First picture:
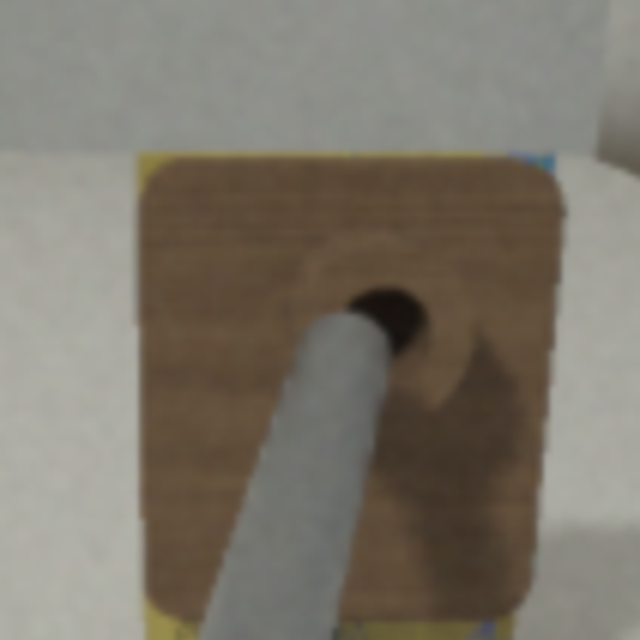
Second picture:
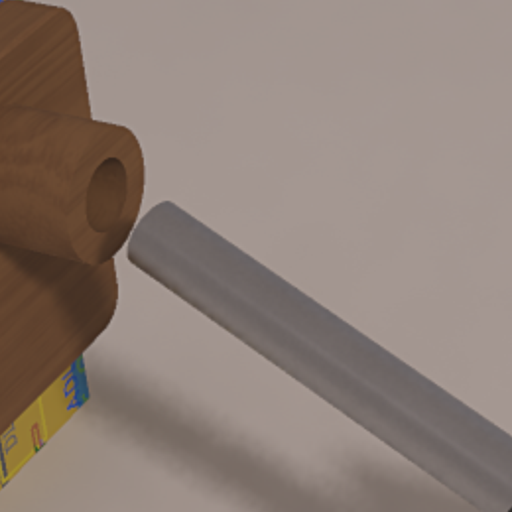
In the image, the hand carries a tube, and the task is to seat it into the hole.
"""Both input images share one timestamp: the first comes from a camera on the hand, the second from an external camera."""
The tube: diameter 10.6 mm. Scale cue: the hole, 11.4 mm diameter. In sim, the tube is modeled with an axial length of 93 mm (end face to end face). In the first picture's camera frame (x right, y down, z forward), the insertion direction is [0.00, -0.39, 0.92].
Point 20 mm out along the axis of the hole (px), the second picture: (222, 221)
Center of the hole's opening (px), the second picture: (106, 195)
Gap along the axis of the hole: 11.3 mm
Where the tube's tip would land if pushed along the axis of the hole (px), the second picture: (86, 217)

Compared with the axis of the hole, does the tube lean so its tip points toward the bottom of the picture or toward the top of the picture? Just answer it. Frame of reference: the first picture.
Up

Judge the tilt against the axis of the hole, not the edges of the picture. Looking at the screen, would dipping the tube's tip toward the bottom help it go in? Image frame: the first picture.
Yes

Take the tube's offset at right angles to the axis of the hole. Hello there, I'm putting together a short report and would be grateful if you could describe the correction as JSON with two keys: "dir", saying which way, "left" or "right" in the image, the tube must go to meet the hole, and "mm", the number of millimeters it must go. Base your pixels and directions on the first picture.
{"dir": "right", "mm": 5.7}
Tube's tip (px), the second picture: (151, 232)
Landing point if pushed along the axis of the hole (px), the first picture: (334, 340)
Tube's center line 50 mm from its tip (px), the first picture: (271, 618)

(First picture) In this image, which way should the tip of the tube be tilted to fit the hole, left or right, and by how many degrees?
Left, 11 degrees

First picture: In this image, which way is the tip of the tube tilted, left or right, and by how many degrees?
Right, 11 degrees
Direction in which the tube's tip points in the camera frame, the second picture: [-0.73, -0.53, 0.42]
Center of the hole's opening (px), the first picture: (384, 336)
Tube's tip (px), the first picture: (343, 358)
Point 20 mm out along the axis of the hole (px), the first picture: (405, 367)
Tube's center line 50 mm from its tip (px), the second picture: (420, 420)

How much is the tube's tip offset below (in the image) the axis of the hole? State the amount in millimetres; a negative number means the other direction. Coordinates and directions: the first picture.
0.5

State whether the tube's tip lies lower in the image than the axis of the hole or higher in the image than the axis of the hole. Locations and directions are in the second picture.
Lower

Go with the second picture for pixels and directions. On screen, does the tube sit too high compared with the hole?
No
